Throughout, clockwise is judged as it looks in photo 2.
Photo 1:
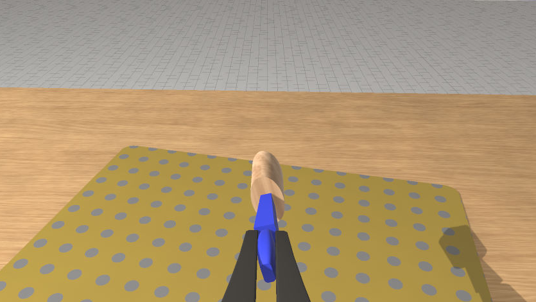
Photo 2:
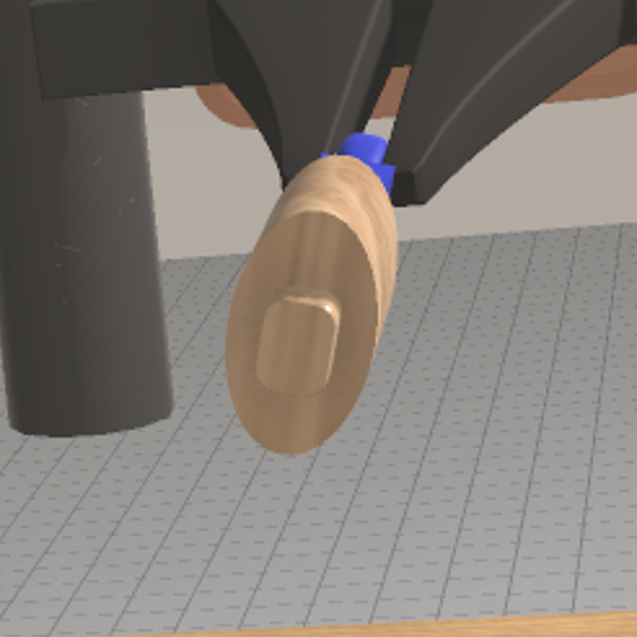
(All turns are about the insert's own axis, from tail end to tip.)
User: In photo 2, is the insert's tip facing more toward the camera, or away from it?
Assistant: Toward
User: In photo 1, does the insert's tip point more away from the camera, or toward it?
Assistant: Away
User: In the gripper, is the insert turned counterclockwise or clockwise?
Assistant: Clockwise
